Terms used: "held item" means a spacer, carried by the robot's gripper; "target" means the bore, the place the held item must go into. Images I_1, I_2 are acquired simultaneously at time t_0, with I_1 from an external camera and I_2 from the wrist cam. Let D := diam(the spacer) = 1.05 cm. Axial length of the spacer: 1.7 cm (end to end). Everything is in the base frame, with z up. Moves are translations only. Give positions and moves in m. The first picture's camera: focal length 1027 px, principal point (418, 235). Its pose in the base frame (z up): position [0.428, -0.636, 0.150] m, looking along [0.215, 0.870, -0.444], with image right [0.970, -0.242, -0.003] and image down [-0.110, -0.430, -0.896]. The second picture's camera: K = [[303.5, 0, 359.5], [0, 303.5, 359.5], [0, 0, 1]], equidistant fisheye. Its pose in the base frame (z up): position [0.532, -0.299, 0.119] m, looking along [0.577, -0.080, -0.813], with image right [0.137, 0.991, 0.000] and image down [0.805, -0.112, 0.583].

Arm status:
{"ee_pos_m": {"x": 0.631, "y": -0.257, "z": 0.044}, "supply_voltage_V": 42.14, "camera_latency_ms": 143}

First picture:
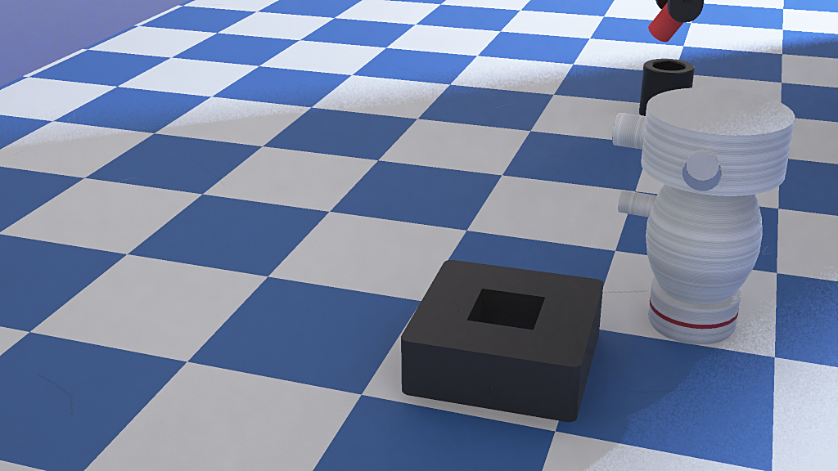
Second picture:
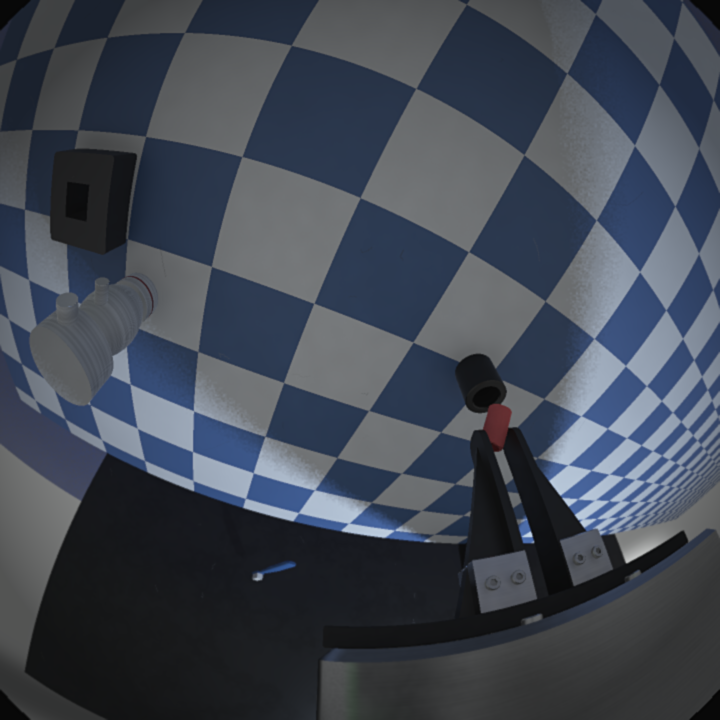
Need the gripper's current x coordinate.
0.631
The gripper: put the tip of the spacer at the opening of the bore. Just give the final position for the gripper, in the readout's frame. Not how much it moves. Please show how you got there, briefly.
Now at {"x": 0.631, "y": -0.257, "z": 0.044}
Move by {"x": 0.006, "y": -0.001, "z": -0.014}
x: 0.631 + 0.006 = 0.637
y: -0.257 - 0.001 = -0.258
z: 0.044 - 0.014 = 0.030
Answer: {"x": 0.637, "y": -0.258, "z": 0.030}
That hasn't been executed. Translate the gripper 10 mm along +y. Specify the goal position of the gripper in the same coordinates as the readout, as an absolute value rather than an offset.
{"x": 0.631, "y": -0.247, "z": 0.044}
